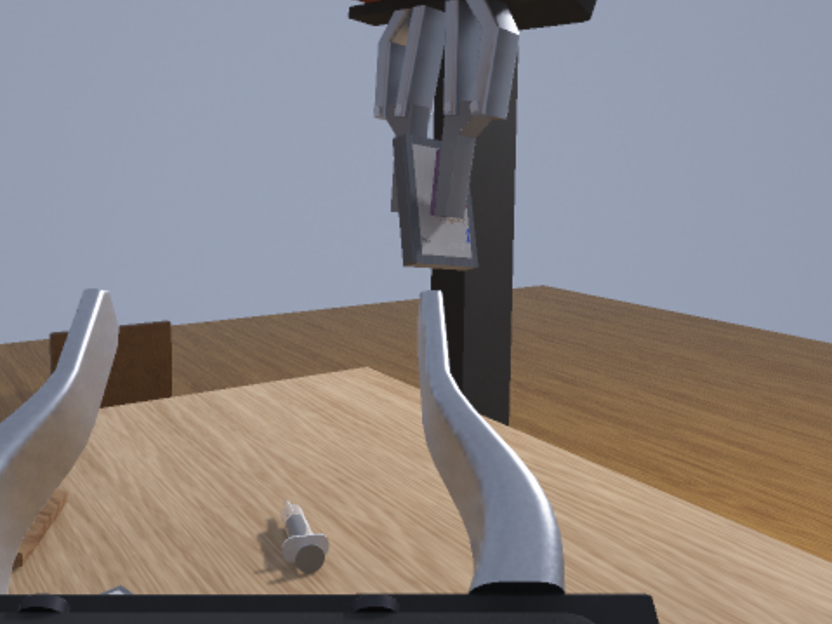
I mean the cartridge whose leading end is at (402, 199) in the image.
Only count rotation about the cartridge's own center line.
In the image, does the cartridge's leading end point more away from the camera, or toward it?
toward
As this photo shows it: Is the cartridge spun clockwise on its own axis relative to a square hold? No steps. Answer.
no
